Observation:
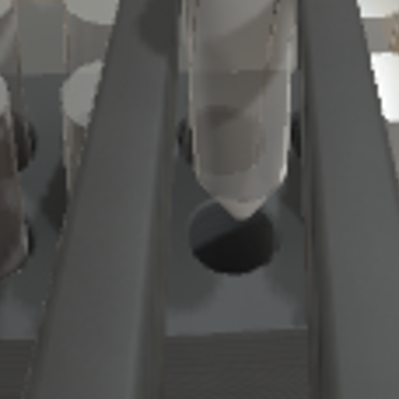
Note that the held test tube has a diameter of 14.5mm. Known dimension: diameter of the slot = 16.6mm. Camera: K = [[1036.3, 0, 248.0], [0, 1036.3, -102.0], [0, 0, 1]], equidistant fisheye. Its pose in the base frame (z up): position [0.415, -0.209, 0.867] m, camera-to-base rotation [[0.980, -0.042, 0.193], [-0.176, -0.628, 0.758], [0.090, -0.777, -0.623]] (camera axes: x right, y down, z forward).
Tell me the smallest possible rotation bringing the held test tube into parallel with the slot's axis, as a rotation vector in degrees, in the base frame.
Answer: [1, 5, 0]

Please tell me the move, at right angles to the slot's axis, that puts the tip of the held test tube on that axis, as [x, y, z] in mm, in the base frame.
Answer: [1.5, 7.9, 0.0]

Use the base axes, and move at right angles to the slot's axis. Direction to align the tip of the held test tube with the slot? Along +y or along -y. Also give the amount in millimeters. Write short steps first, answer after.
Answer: Move right ≈ -0.8 mm, along [0.96, -0.29, 0.00]
Move to the far side ≈ 8.0 mm, along [0.29, 0.96, 0.00]
y: -0.8 × -0.29 + 8.0 × 0.96 = 7.9 mm
Answer: 7.9 mm +y

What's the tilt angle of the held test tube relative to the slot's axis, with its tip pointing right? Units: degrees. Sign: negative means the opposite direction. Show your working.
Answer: Tip at (241, 210)
30 mm back along its center line: (239, 95)
If it were straight, that would be at (258, 95)
The difference has a component of 18.4 px left
At about 6.91 px/mm, that's 18.4 / 6.91 = 2.7 mm
Its tail end leans asin(2.7 / 30) = 5° that way, so its tip points right
Answer: 5

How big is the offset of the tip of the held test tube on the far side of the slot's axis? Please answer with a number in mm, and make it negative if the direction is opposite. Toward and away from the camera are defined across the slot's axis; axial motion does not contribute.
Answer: -8.0

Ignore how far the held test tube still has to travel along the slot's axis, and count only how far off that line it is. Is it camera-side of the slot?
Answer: Yes.

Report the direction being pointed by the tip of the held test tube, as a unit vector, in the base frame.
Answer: [0.09, -0.01, -1.00]

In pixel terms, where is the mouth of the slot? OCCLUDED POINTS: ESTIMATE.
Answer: (232, 234)

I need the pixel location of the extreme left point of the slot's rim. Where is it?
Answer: (188, 227)

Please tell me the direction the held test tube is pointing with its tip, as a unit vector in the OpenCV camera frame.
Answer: [0.00, 0.78, 0.63]

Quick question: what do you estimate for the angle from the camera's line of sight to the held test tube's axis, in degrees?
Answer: 34

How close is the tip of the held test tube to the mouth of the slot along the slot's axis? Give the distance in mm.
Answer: 20.0 mm

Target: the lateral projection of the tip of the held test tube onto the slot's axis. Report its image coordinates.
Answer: (242, 172)

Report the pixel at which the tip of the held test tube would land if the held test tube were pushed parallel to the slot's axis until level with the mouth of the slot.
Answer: (231, 271)
